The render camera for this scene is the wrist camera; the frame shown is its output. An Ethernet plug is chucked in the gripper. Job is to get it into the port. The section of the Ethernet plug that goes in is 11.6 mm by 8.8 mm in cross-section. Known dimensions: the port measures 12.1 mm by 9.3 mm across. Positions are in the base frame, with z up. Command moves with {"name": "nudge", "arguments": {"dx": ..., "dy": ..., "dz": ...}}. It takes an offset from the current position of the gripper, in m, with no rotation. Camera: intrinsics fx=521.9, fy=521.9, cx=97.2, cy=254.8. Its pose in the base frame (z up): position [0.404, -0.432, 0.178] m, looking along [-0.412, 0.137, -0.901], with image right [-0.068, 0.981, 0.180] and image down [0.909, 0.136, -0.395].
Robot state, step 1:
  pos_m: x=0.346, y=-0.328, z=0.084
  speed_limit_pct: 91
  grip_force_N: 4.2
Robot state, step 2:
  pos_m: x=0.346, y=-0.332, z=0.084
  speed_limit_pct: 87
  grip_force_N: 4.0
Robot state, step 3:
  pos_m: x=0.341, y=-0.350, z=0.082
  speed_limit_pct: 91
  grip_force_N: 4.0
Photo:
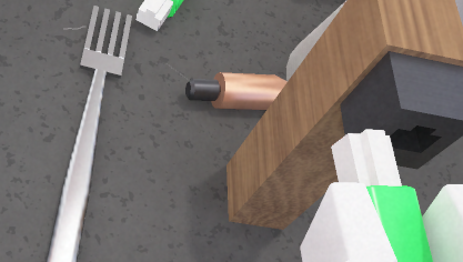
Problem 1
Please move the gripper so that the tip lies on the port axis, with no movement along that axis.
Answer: {"name": "nudge", "arguments": {"dx": 0.000, "dy": 0.014, "dz": 0.001}}

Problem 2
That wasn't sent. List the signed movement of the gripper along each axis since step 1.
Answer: x=-0.005, y=-0.022, z=-0.002

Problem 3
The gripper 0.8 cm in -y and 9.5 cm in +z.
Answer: {"name": "nudge", "arguments": {"dx": 0.000, "dy": -0.008, "dz": 0.095}}
